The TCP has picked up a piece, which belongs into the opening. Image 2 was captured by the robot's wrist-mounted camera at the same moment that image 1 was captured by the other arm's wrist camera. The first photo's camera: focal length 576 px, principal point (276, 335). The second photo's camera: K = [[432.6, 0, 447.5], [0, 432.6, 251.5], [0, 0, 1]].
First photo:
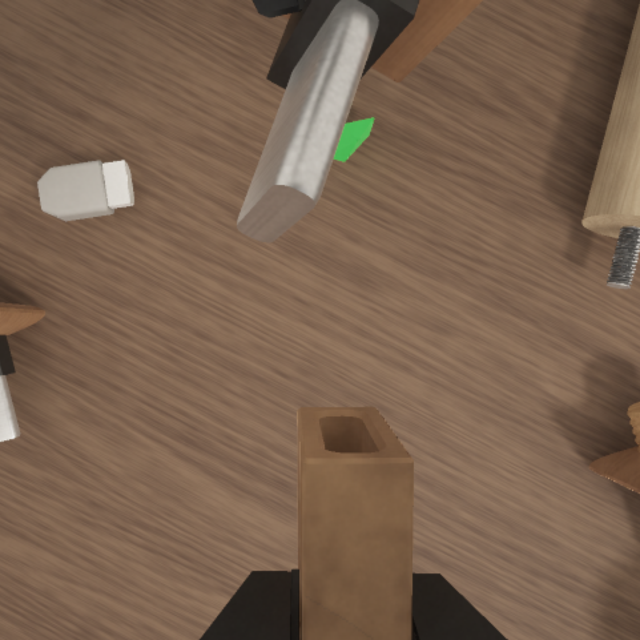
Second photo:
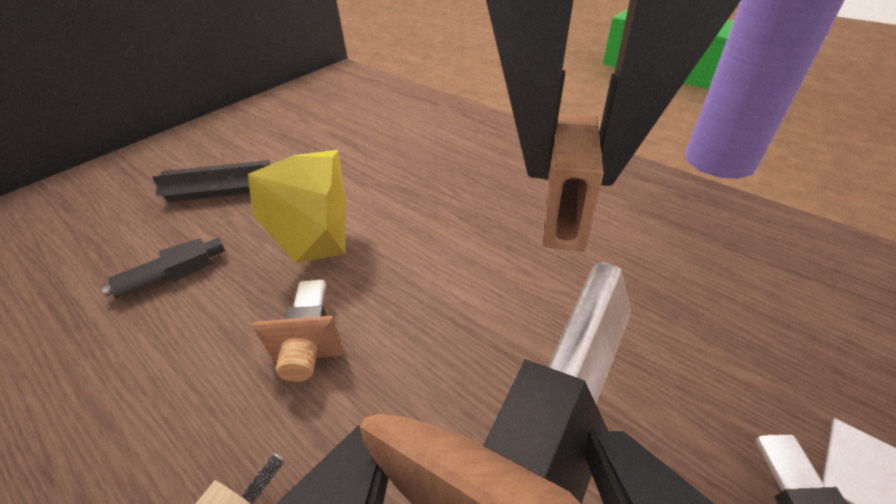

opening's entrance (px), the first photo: (346, 428)
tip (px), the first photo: (272, 217)
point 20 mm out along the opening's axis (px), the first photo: (346, 252)
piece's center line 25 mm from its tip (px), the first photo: (336, 37)
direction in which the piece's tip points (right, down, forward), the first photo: [-0.31, 0.92, -0.23]
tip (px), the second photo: (613, 288)
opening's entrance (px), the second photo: (570, 212)
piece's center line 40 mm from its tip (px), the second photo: (527, 496)
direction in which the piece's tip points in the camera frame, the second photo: [0.49, -0.77, 0.41]
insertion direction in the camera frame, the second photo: [0.22, -0.62, 0.75]
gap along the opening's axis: 24.1 mm
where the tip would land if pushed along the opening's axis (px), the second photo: (606, 218)
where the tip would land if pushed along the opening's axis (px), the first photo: (274, 427)
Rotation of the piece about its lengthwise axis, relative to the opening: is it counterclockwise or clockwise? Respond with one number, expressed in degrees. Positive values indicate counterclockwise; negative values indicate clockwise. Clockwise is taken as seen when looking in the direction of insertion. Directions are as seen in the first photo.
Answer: 18
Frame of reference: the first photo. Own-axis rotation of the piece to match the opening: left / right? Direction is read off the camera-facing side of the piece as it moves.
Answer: left
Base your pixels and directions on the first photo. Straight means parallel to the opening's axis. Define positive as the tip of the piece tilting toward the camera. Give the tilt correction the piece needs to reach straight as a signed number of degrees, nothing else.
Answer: -21
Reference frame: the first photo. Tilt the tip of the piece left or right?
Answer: Right
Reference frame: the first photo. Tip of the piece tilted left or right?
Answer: Left
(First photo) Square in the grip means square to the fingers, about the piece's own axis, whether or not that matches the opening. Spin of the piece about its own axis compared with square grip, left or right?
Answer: right
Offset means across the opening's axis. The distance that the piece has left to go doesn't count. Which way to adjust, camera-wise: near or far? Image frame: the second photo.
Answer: Near.
